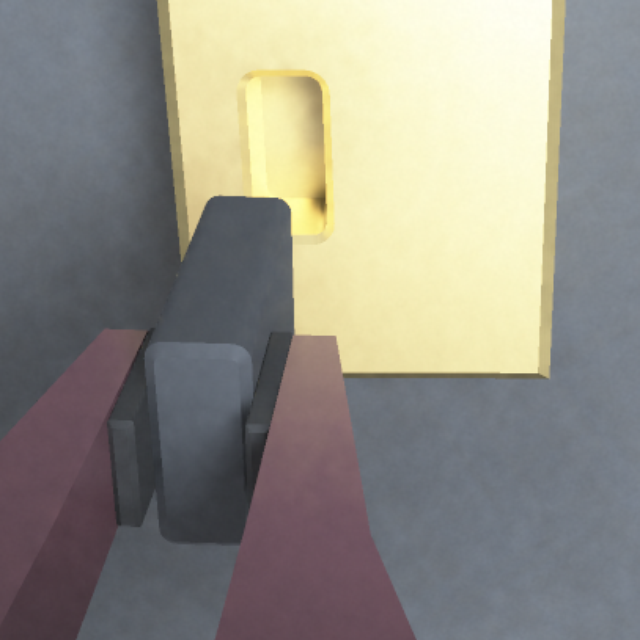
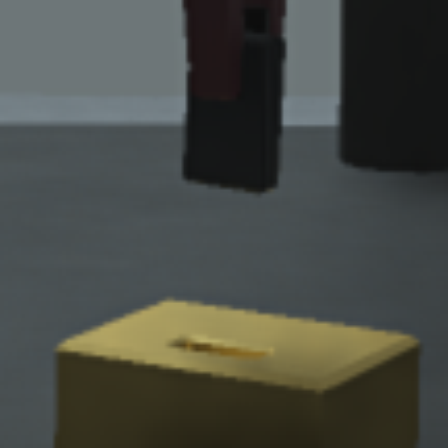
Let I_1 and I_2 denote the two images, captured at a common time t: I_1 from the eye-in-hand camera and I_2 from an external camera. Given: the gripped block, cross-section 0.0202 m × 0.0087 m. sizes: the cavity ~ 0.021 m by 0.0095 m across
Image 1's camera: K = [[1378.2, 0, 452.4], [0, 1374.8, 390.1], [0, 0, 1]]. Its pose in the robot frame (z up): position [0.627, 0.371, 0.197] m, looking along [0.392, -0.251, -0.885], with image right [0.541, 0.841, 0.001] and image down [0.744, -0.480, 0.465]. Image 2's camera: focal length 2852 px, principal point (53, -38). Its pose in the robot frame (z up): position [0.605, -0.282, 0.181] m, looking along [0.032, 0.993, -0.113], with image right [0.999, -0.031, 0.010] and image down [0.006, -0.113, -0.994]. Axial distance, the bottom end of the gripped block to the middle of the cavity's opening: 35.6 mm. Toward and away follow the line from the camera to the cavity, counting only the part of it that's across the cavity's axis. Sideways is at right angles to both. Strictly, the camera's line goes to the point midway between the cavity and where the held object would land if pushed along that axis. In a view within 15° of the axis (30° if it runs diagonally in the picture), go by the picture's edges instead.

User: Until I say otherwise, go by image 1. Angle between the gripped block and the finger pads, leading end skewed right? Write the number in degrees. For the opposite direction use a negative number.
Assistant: 0

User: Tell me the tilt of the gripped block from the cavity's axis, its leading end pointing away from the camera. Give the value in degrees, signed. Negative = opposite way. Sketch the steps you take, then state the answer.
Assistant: If it were straight, the gripped block would be seen about 25° from end-on
It's seen about 27° from end-on
Its back end leans 27 - 25 = 2° farther from the camera, so its leading end points closer to the camera
So: -2

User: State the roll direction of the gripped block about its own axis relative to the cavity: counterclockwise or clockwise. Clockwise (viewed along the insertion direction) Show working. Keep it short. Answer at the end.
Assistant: Across its leading end, its midline runs from (219, 282) to (285, 284)
Matched to the cavity, that would run from (219, 283) to (285, 283)
So it's rolled about 2° clockwise
So: clockwise

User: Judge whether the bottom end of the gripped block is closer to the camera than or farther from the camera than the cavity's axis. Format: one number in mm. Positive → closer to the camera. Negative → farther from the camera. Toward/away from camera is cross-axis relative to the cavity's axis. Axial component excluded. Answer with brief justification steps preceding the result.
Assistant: Image 1: leading end at (252, 283), cavity at (286, 160)
Image 2: leading end at (229, 185), cavity at (220, 347)
Let g be the gap along the axis, d the offset away from image 1's camera, and s the offset to the right in image 1
s ≈ 0.7 mm
In image 1 it looks 13.3 mm out along the axis: 0.33 g + 0.94 d - 0.01 s = 13.3
In image 2 it looks 34.4 mm out along the axis: 0.97 g - 0.18 d + 0.16 s = 34.4
Solving: g = 35.7 mm, d = 1.6 mm
So: -1.6

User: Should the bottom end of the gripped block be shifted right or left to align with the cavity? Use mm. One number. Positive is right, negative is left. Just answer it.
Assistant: -0.7
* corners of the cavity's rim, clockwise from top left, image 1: (243, 77), (320, 78), (327, 237), (254, 237)
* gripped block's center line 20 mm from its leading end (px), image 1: (224, 377)
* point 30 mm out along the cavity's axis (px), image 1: (257, 248)
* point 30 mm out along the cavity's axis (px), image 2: (222, 210)
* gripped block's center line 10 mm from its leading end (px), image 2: (232, 139)
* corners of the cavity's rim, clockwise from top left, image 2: (167, 345), (188, 336), (273, 349), (253, 358)
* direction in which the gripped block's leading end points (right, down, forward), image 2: [-0.04, 0.99, 0.14]
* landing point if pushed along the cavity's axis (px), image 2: (227, 348)
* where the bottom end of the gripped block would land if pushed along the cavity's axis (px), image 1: (288, 172)

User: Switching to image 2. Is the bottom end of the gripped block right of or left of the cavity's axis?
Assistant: right
